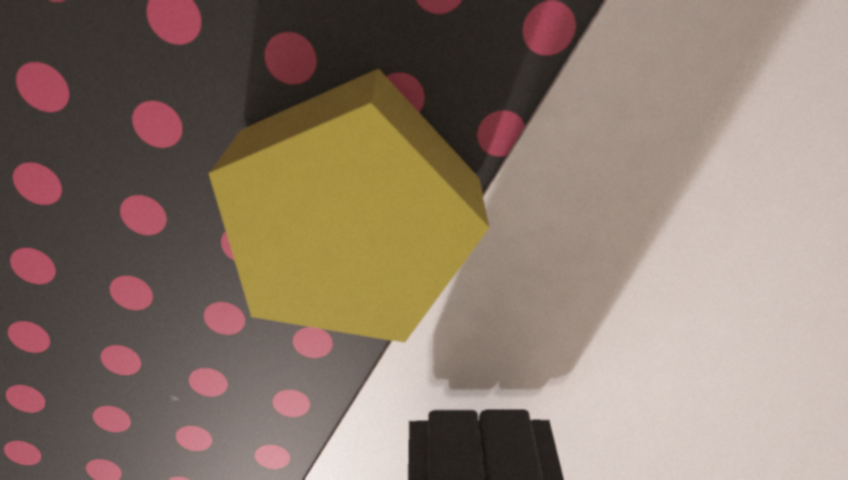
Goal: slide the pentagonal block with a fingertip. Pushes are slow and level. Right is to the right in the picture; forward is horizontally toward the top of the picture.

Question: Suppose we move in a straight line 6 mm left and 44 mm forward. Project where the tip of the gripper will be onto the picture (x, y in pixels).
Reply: (450, 225)

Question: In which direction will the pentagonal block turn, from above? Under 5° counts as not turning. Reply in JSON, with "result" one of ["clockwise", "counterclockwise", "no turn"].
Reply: {"result": "counterclockwise"}
